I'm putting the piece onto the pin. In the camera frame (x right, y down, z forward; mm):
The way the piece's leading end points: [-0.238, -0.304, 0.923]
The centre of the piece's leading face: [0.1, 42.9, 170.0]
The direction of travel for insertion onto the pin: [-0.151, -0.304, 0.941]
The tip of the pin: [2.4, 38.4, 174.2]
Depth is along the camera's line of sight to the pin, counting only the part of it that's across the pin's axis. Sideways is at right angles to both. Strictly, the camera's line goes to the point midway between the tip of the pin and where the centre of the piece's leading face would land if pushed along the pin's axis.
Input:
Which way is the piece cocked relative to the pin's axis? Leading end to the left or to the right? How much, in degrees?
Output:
5 degrees left
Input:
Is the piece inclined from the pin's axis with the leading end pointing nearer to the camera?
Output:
yes
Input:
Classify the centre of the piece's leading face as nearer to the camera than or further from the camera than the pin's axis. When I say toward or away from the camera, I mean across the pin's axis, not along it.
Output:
further
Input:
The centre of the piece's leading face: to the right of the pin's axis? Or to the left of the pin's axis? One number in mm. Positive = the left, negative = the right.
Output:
3.8
